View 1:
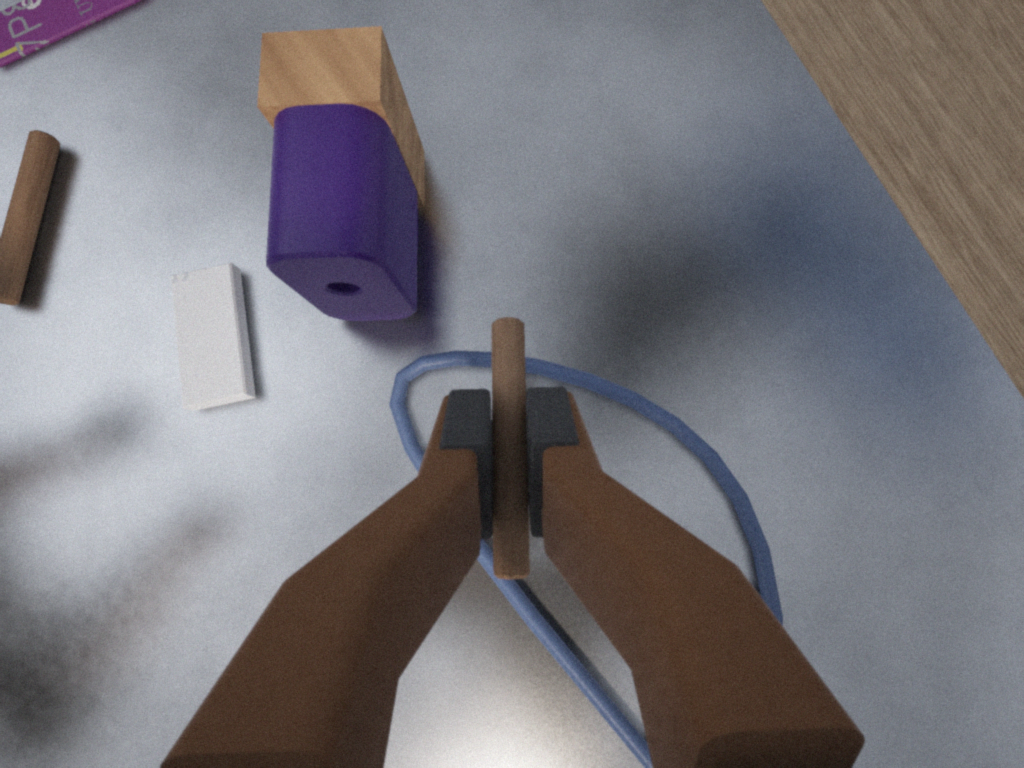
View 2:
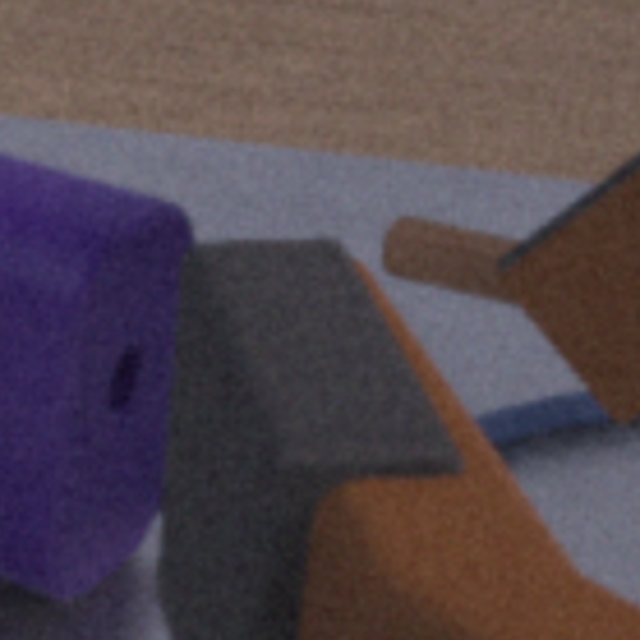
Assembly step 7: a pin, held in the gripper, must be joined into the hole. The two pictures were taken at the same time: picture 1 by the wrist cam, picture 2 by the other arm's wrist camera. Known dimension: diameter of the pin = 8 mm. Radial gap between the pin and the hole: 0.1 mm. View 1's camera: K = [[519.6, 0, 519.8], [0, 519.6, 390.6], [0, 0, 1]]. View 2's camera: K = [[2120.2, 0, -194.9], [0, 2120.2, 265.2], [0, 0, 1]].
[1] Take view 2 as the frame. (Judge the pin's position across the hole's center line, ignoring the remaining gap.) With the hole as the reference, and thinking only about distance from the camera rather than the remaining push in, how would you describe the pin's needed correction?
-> Closer to the camera
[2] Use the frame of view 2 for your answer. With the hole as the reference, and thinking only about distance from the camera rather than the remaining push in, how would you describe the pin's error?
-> Further from the camera than the target
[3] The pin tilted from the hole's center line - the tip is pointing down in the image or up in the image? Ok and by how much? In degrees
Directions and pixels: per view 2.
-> 2° down
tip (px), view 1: (507, 321)
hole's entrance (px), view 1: (343, 289)
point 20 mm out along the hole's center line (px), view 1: (341, 363)
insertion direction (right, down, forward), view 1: [-0.03, -0.98, 0.18]
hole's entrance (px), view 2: (128, 381)
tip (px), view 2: (391, 244)
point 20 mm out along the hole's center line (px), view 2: (283, 434)
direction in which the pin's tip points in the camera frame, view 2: [-0.79, -0.23, 0.57]
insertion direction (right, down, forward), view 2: [-0.79, -0.27, 0.55]
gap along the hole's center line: 13 mm
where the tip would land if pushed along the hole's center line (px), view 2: (298, 217)
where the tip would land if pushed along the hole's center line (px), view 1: (506, 271)
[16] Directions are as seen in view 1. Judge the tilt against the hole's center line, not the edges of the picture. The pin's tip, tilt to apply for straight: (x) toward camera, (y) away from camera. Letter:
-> x
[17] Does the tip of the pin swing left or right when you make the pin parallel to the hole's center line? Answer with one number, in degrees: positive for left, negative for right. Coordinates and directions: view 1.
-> 1
